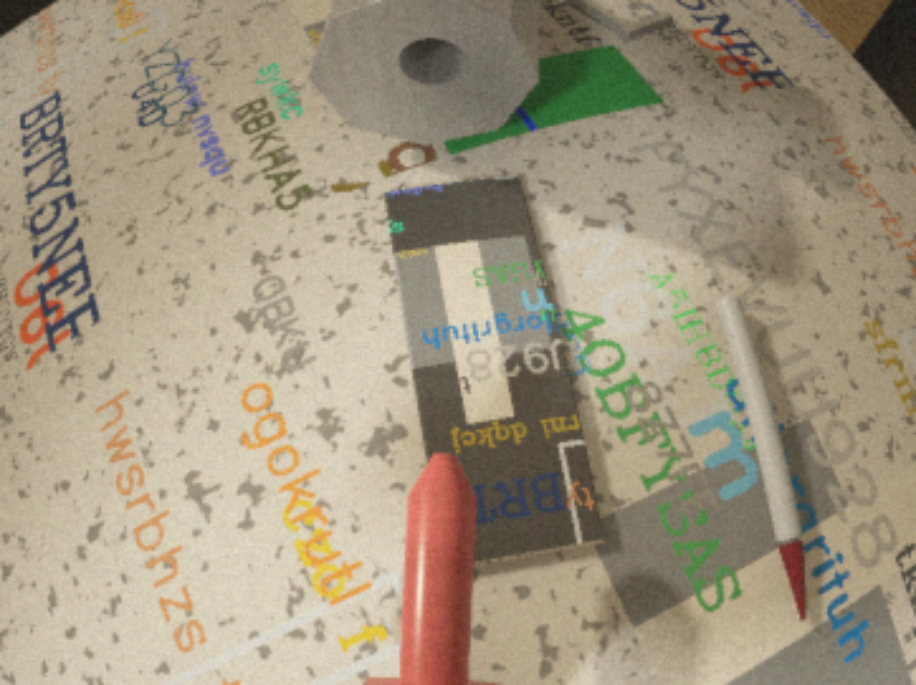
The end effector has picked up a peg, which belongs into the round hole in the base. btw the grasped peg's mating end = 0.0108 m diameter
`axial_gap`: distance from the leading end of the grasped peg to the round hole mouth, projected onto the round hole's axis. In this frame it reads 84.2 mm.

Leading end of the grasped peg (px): (444, 456)
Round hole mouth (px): (432, 62)
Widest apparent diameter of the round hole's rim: 67 px
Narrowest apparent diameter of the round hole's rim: 46 px
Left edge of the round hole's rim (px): (398, 60)
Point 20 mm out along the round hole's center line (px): (423, 124)
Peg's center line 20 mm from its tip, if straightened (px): (438, 582)
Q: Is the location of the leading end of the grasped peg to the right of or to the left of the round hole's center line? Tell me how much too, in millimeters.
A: 8.4 mm right
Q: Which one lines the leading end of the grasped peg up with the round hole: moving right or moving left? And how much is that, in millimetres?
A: 8.4 mm left
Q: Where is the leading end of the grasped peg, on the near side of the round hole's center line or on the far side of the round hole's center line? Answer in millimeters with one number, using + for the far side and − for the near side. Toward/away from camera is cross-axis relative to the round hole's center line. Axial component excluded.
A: +5.3
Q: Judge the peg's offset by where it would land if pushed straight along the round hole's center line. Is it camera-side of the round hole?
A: No.
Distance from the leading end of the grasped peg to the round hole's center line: 9.9 mm
